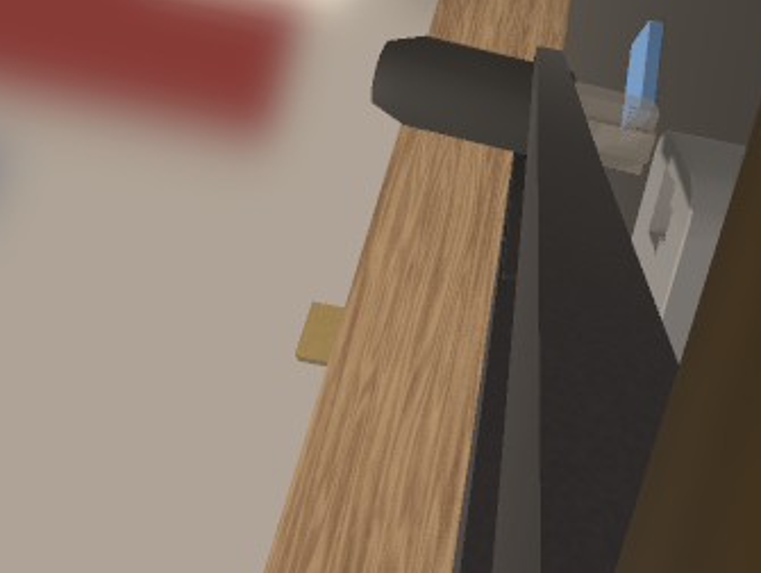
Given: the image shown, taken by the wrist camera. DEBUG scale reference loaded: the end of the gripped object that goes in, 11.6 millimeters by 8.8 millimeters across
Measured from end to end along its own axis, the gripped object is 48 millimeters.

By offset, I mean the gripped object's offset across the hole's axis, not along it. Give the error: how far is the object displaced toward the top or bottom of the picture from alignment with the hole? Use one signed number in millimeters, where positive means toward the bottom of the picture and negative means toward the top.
-12 mm

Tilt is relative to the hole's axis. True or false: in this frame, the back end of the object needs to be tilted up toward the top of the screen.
False

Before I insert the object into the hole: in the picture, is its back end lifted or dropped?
Lifted
